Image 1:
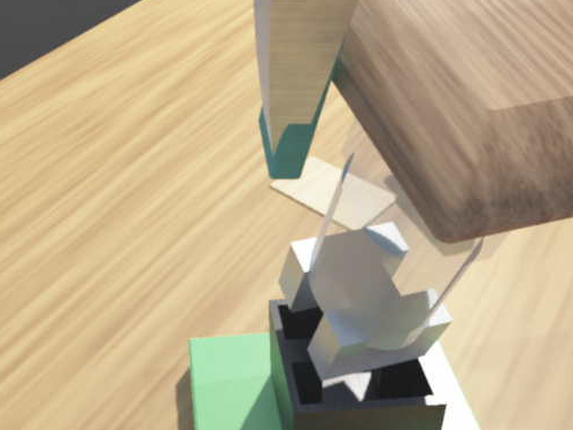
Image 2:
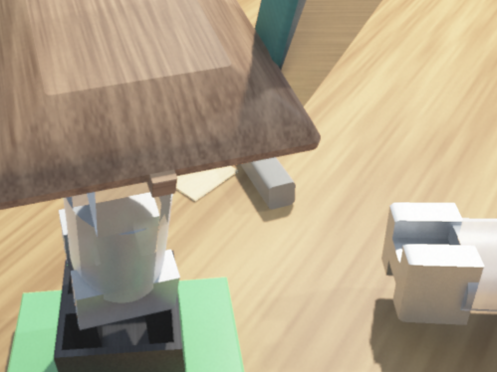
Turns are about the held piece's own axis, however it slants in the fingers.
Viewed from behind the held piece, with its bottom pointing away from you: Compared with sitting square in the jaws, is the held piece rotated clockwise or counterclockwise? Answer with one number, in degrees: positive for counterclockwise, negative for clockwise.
13

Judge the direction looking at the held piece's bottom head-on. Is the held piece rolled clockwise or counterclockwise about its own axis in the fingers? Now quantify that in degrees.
Clockwise, 13 degrees
